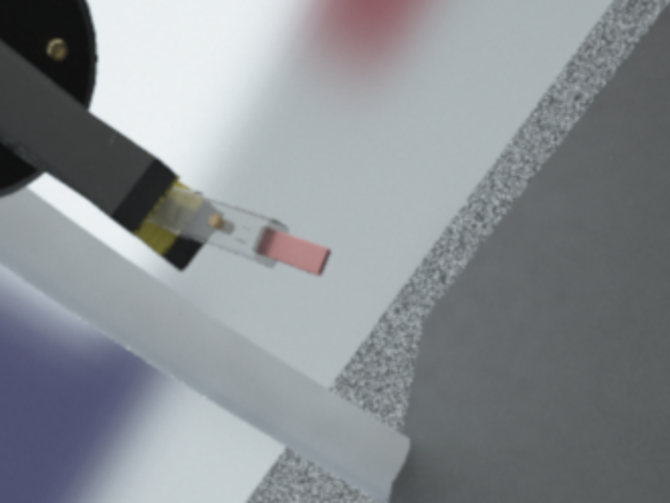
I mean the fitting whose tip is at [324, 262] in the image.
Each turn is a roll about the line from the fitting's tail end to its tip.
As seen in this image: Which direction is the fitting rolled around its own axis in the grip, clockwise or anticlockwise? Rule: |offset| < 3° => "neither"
anticlockwise
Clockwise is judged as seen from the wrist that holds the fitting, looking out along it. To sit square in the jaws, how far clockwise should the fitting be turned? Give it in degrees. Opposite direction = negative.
-12
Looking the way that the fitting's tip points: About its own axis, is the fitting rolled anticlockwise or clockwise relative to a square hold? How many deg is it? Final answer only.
12° clockwise
